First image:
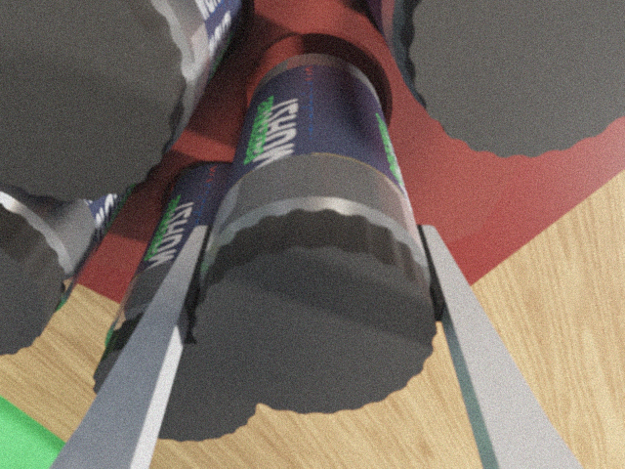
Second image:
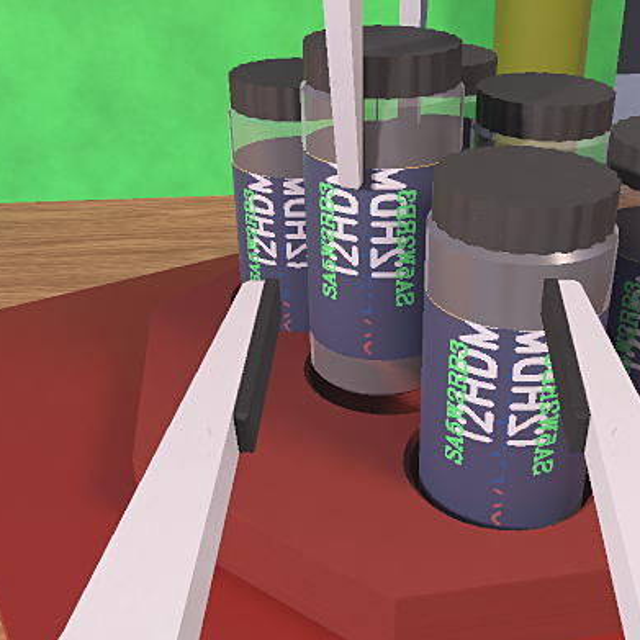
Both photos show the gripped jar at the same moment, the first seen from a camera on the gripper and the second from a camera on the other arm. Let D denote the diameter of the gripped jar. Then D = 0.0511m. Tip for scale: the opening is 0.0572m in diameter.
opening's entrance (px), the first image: (314,111)
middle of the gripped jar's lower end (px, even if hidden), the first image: (314,119)
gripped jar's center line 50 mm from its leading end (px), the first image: (314,183)
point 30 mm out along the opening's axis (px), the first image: (314,144)
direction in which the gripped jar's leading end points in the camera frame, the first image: [0.00, -0.58, 0.81]
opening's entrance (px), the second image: (388,365)
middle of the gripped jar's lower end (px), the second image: (381,359)
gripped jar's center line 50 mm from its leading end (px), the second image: (382,232)
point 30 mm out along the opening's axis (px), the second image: (388,292)
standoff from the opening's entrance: 2 mm
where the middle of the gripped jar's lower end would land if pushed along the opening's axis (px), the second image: (381,364)
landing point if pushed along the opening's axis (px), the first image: (314,117)
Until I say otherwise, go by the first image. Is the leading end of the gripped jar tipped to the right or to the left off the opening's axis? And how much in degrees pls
0°
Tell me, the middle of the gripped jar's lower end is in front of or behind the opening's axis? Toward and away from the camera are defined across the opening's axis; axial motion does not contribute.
behind
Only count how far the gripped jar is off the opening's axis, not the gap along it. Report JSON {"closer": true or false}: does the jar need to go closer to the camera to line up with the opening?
{"closer": true}
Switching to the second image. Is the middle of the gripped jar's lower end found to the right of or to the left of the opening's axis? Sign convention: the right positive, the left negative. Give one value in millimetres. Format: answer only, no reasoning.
-2
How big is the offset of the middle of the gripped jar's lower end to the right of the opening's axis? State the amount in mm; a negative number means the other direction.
-2
